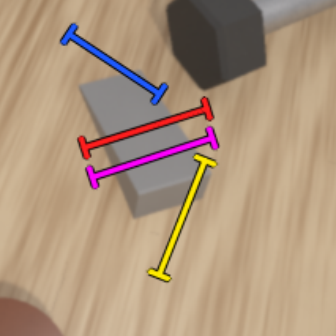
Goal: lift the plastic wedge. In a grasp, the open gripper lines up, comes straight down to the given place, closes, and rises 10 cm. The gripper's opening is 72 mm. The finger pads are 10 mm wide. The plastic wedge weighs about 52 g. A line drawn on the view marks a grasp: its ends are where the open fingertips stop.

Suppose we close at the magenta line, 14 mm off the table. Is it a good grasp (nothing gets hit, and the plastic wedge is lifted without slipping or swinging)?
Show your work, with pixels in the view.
Open fingertips: (92, 177) and (212, 138)
Way in: clear.
The fingers overlap it by 9 mm from their tips.
Width at the pads: 40 mm
Once gripped, the pads press on it head-on.
Weight: about 52 g
Center of mass: (146, 148), 9 mm horizontally from the middle of where it's gripped
The pads can hold that.
Answer: Yes
